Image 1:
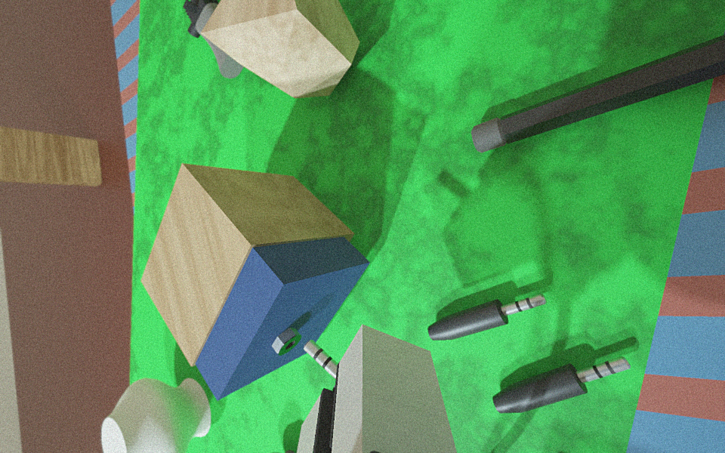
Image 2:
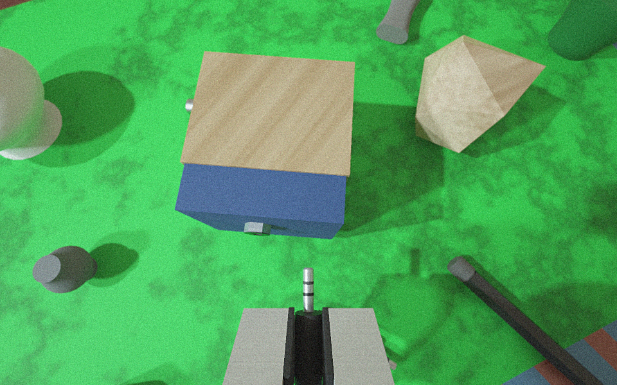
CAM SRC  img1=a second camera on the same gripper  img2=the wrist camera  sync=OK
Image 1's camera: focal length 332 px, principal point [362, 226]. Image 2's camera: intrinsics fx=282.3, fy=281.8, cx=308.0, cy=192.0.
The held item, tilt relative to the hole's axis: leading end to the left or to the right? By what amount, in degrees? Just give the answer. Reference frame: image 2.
Left, 5 degrees
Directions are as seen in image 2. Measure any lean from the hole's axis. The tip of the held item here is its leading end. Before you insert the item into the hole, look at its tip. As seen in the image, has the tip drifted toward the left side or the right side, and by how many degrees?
The left side, 5 degrees
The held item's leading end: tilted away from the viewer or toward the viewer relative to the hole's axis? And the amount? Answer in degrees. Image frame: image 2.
Toward, 5 degrees
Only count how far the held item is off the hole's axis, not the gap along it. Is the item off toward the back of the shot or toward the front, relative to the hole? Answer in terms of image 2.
Toward the front
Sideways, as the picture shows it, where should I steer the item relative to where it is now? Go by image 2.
Further left
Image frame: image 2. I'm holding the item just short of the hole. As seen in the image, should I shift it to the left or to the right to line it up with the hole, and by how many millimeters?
To the left, 19.4 mm
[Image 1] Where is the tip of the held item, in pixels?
[307, 343]
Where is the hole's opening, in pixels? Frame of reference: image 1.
[290, 345]
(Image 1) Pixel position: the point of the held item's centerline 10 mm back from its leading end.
[332, 367]
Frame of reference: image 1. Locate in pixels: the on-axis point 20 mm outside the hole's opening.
[324, 390]
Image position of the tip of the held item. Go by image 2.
[308, 267]
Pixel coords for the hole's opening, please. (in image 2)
[256, 234]
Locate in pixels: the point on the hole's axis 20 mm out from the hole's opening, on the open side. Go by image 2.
[249, 288]
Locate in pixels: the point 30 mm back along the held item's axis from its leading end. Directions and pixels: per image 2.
[308, 367]
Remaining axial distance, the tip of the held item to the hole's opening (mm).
11.0 mm
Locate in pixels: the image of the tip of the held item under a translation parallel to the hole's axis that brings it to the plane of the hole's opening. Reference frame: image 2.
[311, 234]
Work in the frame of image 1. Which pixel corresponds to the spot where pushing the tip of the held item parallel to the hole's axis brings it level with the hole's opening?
[285, 315]
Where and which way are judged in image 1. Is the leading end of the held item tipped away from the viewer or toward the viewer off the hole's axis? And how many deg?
Toward, 1 degree
